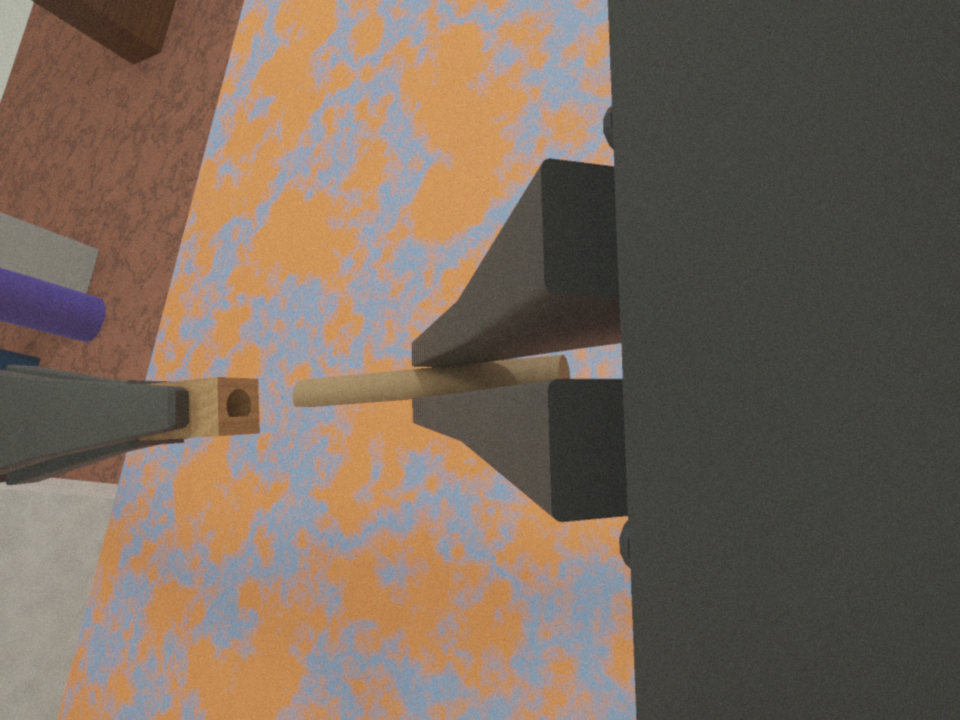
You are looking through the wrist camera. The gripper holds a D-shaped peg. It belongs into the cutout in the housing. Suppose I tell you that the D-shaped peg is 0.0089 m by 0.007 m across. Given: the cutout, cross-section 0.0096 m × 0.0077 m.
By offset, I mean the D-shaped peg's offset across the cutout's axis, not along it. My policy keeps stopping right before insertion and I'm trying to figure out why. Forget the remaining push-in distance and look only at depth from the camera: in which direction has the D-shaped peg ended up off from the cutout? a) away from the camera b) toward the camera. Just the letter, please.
b
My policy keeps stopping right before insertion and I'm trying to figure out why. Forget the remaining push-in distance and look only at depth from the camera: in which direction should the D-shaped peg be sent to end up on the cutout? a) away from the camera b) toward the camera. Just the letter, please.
a
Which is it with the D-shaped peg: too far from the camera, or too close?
Too close to the camera, 4.0 mm.
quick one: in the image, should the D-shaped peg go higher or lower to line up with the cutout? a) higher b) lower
b
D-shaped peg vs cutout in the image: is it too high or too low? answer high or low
high
